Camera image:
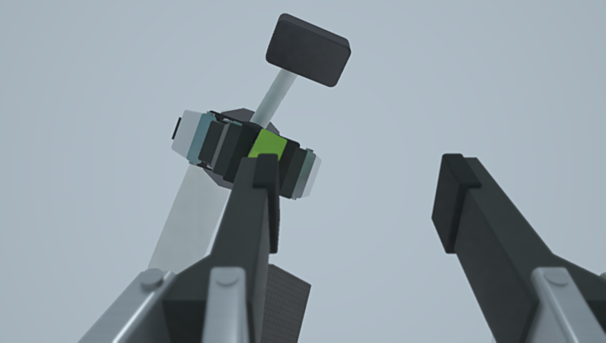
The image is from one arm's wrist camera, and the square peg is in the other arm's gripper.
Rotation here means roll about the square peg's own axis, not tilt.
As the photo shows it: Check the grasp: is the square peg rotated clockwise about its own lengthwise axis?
Yes

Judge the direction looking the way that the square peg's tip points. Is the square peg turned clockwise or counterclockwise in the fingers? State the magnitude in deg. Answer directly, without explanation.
Counterclockwise, 6 deg

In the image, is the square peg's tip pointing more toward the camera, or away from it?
Toward
